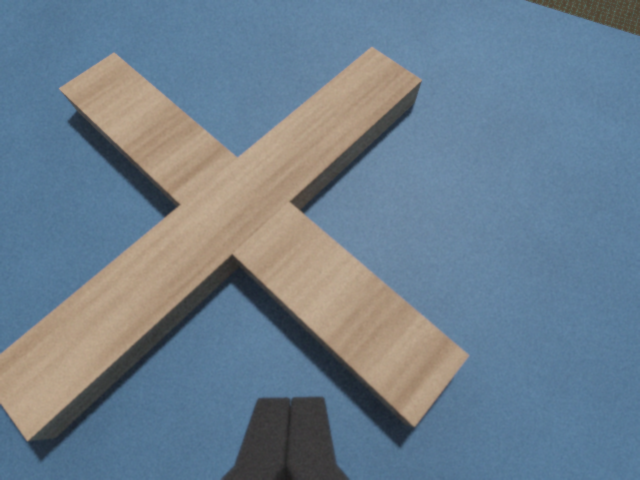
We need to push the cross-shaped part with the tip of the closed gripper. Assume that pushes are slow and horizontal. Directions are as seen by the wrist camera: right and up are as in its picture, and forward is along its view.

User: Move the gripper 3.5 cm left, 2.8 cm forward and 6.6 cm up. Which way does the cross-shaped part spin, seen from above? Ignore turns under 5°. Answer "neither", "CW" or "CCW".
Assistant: CW

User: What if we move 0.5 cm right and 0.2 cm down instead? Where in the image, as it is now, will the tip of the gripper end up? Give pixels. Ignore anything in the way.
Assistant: (311, 424)
